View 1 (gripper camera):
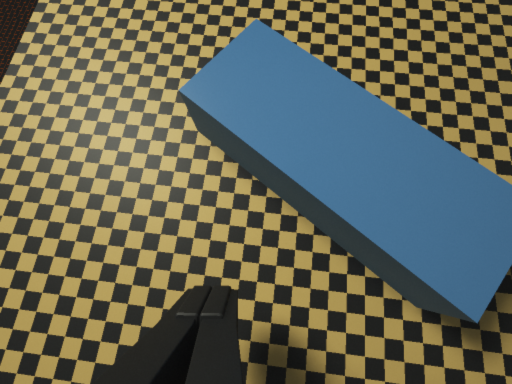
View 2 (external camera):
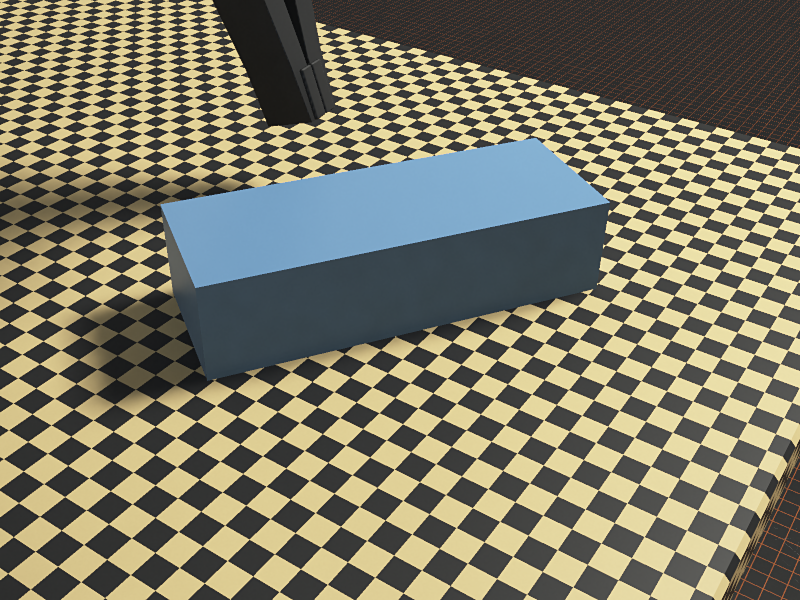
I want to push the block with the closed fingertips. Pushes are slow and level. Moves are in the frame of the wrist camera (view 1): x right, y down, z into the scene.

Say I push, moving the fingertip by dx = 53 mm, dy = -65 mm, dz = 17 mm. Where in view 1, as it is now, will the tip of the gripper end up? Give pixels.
(337, 155)

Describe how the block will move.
It slides along with almost no turn.
